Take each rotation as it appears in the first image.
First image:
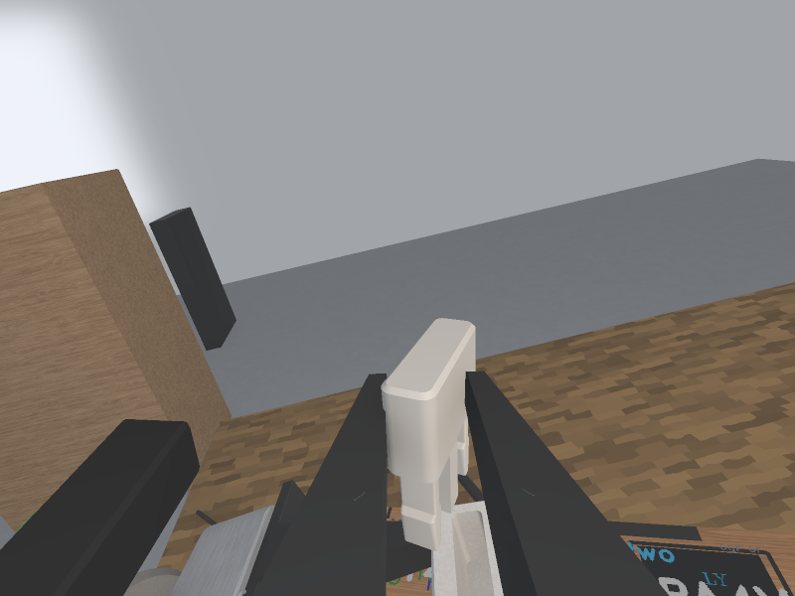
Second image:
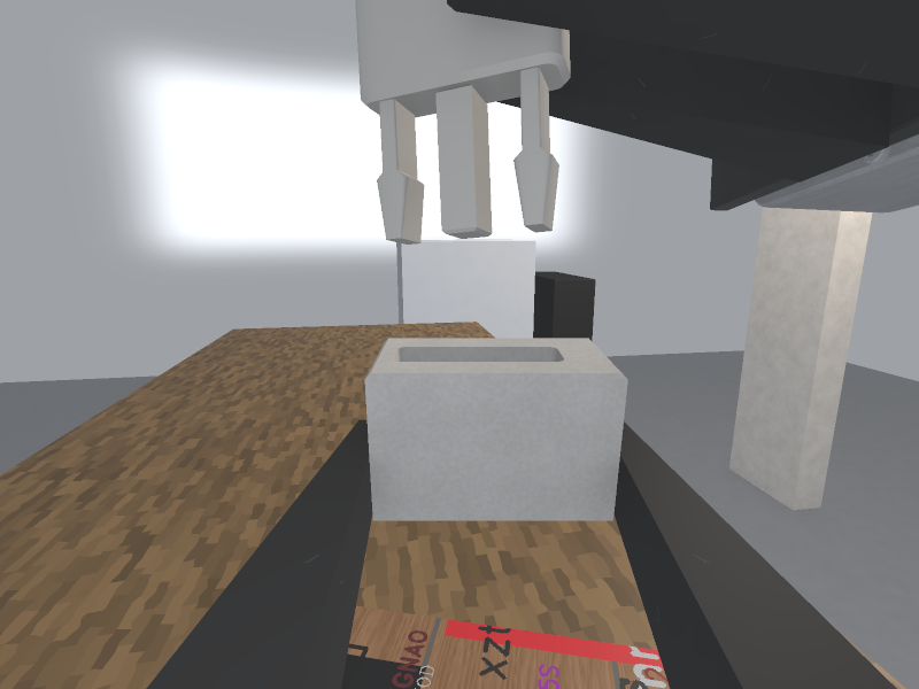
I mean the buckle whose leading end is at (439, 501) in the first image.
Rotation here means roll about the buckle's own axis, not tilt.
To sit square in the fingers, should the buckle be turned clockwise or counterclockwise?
Counterclockwise
